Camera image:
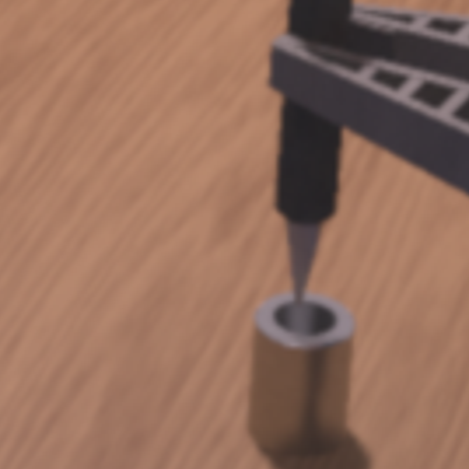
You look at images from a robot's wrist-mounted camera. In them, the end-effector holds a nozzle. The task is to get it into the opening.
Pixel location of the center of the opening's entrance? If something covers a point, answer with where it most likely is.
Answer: (305, 318)

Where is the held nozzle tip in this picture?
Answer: (298, 303)

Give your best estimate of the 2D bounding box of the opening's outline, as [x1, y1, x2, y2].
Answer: [272, 300, 337, 335]

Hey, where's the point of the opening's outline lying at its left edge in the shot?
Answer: (272, 314)

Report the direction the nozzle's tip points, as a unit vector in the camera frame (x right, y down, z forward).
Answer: [-0.04, 0.94, 0.34]

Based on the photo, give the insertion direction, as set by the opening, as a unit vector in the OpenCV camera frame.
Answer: [-0.04, 0.94, 0.34]

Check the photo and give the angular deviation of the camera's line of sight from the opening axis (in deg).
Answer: 58

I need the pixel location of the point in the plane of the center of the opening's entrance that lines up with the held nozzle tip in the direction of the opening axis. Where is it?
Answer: (296, 321)

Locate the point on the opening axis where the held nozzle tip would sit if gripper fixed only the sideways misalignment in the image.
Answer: (306, 299)

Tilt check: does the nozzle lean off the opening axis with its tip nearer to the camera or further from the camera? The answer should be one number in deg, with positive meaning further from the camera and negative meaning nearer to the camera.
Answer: 0

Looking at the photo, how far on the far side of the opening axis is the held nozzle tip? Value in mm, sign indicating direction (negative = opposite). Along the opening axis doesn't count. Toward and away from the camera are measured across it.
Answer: -1

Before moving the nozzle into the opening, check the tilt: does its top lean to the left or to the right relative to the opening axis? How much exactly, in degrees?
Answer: 0 deg

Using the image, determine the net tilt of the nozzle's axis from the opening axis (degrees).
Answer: 0
